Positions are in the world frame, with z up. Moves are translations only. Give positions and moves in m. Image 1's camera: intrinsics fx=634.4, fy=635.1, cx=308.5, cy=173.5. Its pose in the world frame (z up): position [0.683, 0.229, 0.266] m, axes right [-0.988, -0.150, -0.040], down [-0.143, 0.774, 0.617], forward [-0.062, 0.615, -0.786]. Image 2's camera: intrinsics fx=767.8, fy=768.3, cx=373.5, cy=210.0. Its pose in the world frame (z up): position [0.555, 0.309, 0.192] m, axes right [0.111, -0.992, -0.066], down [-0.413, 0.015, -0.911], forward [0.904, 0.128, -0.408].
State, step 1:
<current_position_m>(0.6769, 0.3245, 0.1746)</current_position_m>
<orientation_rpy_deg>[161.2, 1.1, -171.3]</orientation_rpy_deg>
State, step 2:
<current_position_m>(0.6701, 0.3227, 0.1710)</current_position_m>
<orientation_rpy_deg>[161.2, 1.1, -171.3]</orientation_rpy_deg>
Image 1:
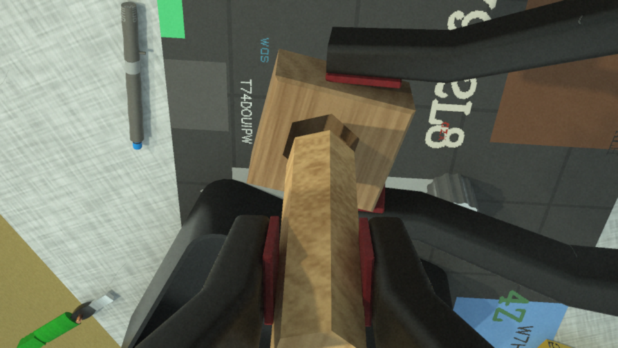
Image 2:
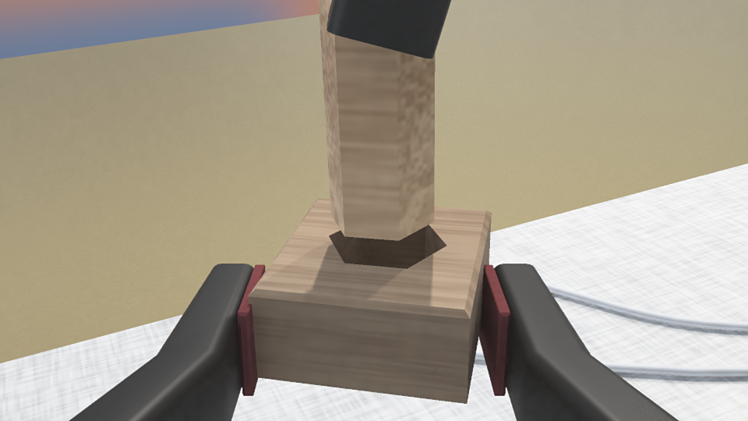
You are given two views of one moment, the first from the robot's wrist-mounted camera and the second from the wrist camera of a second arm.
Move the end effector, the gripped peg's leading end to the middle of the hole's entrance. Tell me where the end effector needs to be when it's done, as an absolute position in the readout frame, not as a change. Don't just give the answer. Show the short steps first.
Now at (0.6701, 0.3227, 0.1710)
Move by (0.0000, -0.0006, -0.0043)
x: 0.6701 + 0.0000 = 0.6701
y: 0.3227 - 0.0006 = 0.3221
z: 0.1710 - 0.0043 = 0.1667
=> (0.6701, 0.3221, 0.1667)

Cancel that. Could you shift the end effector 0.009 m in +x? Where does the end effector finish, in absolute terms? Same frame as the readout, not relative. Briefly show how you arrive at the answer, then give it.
Now at (0.6701, 0.3227, 0.1710)
Move by (0.0090, 0.0000, 0.0000)
x: 0.6701 + 0.0090 = 0.6791
y: 0.3227 + 0.0000 = 0.3227
z: 0.1710 + 0.0000 = 0.1710
=> (0.6791, 0.3227, 0.1710)
